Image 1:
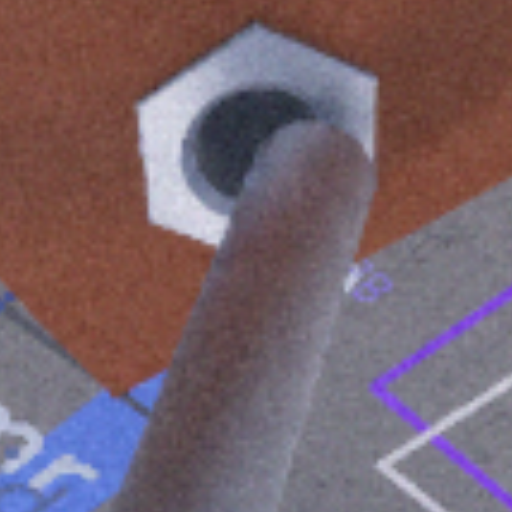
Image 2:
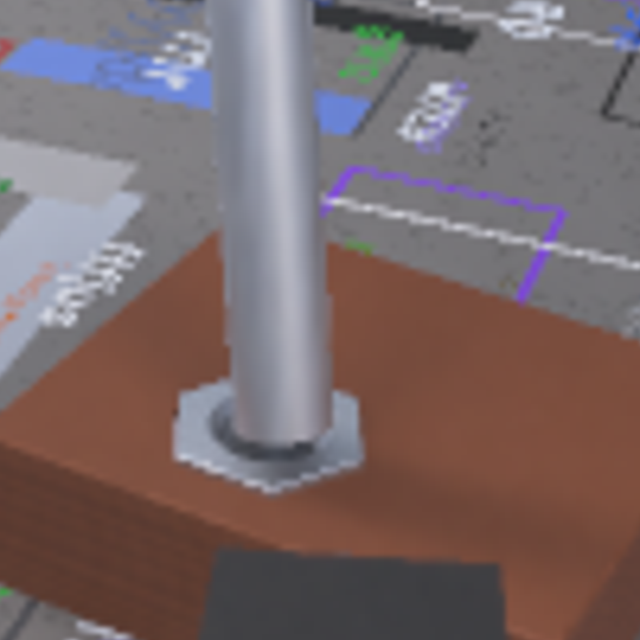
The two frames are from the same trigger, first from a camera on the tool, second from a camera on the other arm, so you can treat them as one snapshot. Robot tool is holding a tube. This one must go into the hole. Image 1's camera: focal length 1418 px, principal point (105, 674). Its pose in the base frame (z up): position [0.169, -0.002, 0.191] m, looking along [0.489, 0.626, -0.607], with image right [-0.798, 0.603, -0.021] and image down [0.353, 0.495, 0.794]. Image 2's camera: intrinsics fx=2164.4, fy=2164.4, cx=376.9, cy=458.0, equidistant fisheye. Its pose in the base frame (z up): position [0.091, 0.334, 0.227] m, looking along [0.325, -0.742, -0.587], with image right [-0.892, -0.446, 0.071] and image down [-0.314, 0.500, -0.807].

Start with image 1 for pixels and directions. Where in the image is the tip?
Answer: (312, 179)

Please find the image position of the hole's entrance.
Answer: (258, 155)

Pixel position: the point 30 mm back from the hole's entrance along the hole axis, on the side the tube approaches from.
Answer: (270, 309)

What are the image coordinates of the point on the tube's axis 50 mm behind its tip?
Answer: (215, 452)

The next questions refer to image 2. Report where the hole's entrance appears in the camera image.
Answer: (269, 425)

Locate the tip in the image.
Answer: (284, 425)

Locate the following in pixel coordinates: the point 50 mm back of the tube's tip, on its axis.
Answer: (264, 105)

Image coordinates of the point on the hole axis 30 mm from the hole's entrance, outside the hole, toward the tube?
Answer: (278, 260)

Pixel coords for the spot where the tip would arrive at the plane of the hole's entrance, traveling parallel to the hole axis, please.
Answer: (283, 448)

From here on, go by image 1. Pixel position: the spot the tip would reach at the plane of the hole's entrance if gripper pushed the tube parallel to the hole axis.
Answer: (310, 159)

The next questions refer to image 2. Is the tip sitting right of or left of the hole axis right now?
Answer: Right

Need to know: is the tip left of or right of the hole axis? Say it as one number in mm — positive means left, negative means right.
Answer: -2.4

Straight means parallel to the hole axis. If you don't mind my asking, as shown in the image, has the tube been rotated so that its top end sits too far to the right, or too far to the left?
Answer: Its top end sits 6° too far to the left.

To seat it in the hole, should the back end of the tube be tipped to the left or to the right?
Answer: right

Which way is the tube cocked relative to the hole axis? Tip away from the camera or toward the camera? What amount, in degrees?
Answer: Toward, 14 degrees

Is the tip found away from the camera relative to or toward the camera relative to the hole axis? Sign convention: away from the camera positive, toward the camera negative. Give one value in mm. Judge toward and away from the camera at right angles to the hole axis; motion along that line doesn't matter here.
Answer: -6.0

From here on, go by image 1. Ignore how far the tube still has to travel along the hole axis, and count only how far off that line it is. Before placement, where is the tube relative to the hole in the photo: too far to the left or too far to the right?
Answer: It's too far to the right.

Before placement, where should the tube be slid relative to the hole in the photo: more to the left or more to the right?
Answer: It should be slid more to the left.

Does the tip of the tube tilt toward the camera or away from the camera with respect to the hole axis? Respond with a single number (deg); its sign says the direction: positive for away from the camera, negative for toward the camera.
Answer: 3

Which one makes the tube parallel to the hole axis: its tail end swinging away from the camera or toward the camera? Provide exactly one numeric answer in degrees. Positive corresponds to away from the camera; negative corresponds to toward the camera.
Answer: 3
